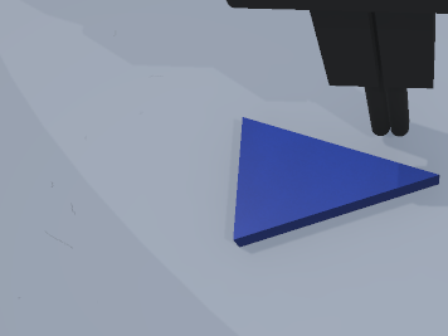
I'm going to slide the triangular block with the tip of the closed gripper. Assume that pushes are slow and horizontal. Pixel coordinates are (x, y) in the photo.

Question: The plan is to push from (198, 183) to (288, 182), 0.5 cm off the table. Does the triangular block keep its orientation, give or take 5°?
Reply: Yes
